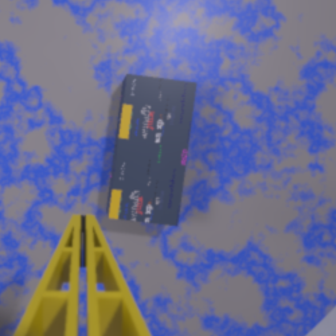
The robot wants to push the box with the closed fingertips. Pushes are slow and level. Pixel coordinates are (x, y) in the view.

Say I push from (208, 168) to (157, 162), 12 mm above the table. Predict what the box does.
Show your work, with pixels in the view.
In the view, it goes mostly left.
The center of mass is at (148, 150).
The push's line passes below the center of mass.
Pushing left, below the center of mass, turns it clockwise.
Answer: It slides, and turns clockwise by about 15° (seen from above).
